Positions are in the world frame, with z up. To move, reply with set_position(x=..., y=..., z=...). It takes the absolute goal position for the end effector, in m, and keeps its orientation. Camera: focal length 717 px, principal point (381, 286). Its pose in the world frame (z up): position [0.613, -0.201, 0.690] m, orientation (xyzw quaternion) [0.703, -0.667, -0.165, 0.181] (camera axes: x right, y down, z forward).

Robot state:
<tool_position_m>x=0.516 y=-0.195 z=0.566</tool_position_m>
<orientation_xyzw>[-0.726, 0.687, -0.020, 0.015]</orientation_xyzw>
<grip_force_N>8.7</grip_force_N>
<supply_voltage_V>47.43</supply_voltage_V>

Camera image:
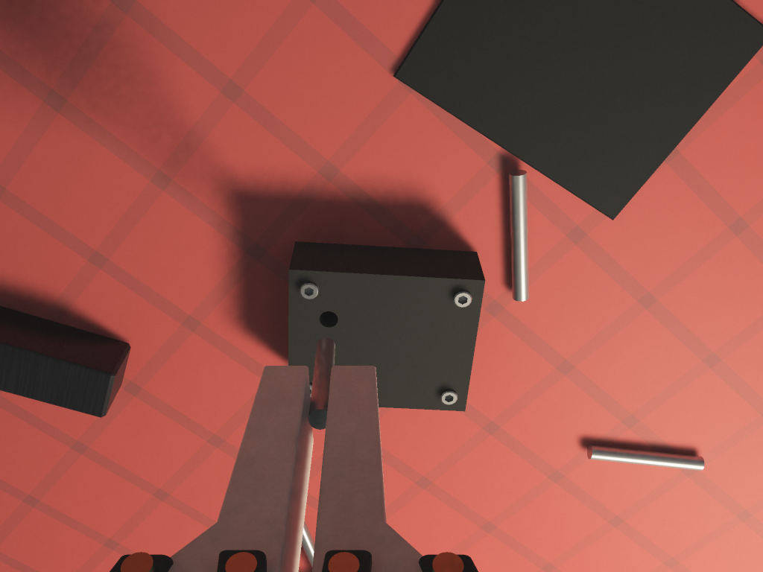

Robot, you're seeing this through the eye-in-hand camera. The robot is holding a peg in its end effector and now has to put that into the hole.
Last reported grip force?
8.7 N

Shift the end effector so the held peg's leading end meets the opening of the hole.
set_position(x=0.516, y=-0.195, z=0.553)

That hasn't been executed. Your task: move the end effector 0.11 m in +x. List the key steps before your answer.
Now at x=0.516 y=-0.195 z=0.566
Move by x=0.110 y=0.000 z=0.000
x: 0.516 + 0.110 = 0.626
y: -0.195 + 0.000 = -0.195
z: 0.566 + 0.000 = 0.566
=> set_position(x=0.626, y=-0.195, z=0.566)
